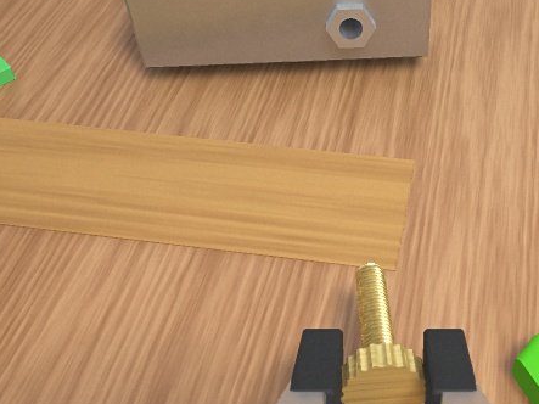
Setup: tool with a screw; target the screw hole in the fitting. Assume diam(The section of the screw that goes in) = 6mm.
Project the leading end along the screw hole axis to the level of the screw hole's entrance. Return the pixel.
x=351, y=30
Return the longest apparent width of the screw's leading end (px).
29 px
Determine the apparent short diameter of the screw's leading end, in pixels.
22 px
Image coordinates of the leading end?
x=370, y=273
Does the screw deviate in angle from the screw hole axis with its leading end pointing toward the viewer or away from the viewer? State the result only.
Away
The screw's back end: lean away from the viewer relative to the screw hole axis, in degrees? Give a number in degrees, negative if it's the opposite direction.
-12
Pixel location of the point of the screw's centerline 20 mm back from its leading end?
x=378, y=344
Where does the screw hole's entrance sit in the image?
x=350, y=29
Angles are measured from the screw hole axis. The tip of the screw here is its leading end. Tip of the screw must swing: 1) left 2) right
2
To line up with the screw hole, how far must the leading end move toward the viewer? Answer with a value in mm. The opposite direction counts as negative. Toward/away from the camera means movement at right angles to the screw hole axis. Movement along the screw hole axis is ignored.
+0.6
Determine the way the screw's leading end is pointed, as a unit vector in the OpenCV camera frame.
[-0.09, -0.61, 0.79]
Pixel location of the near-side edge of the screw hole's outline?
x=350, y=18
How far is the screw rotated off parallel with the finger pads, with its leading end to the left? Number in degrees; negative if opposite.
+5
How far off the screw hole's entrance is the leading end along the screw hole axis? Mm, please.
87.2 mm
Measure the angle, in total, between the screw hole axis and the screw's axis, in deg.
12 degrees
